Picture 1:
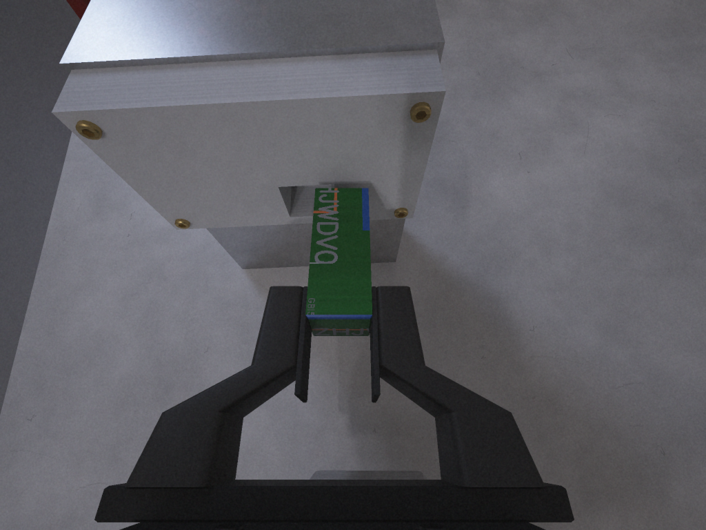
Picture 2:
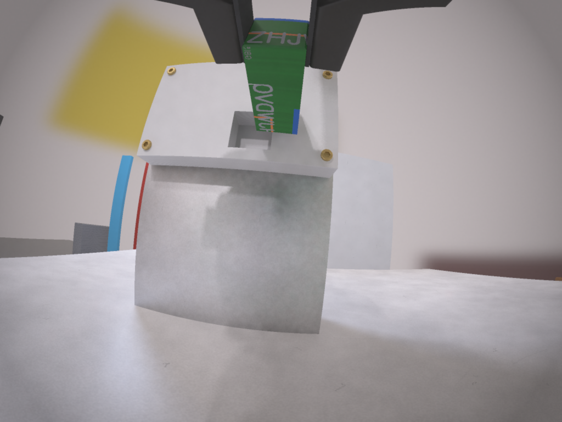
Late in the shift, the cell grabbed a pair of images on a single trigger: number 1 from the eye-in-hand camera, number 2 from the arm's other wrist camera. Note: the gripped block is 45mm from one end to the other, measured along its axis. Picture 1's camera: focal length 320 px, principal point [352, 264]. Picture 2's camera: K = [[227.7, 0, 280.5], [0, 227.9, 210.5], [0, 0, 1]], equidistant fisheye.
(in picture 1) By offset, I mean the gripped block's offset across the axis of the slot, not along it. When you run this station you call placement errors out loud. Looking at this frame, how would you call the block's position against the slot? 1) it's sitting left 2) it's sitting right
2
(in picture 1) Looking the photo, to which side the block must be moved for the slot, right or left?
Left
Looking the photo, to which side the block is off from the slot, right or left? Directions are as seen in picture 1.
Right
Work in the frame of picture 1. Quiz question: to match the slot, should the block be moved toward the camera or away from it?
Away from it
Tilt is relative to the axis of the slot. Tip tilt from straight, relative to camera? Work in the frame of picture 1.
5.8° away from the camera.
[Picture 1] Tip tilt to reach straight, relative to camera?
5.8° toward the camera.
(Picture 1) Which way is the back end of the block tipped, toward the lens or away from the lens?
Toward the lens
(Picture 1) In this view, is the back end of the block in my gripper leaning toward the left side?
Yes
